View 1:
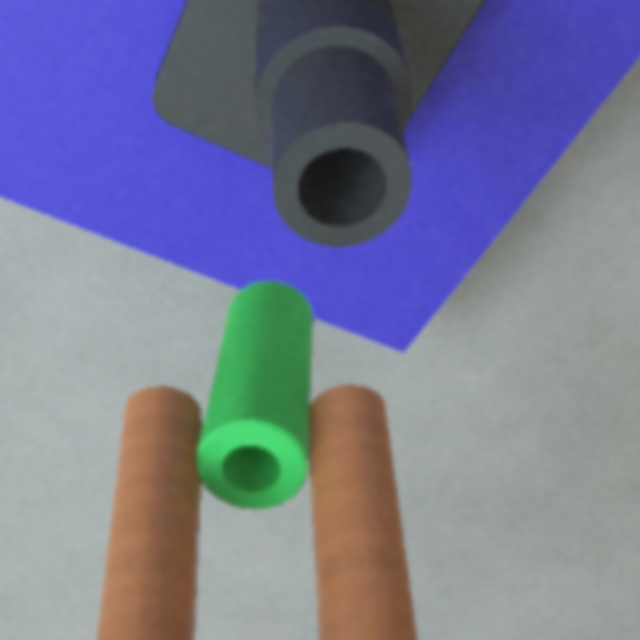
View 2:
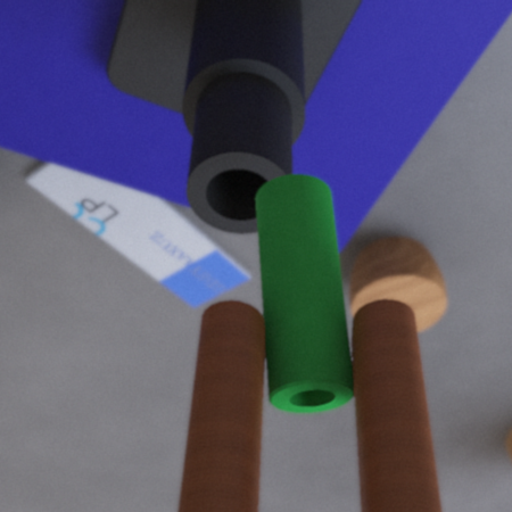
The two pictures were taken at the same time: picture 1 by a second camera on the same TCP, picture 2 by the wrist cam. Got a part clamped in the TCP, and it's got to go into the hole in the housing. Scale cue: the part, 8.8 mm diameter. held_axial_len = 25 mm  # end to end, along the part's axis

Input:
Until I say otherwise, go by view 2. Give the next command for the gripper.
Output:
Tilt the part's tail end 4° left and 11° to the near side, pivoting on its tip. Move the part 6.6 mm left and 9.1 mm to the far side. Then guide it straight in.
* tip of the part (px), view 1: (270, 320)
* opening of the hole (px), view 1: (341, 188)
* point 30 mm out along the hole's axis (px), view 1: (363, 393)
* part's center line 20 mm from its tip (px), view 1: (255, 434)
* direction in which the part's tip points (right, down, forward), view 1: [0.08, -0.57, 0.82]
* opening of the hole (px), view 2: (240, 195)
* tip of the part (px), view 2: (293, 198)
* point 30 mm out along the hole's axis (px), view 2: (230, 383)
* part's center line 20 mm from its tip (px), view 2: (308, 356)
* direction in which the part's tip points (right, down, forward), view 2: [-0.08, -0.89, 0.44]
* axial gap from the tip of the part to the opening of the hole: 10.5 mm
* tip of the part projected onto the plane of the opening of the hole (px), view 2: (292, 141)
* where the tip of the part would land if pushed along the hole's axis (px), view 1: (270, 259)

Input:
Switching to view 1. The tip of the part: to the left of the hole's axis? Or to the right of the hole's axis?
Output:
left

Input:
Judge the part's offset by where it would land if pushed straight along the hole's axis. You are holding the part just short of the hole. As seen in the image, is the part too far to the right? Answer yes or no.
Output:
No
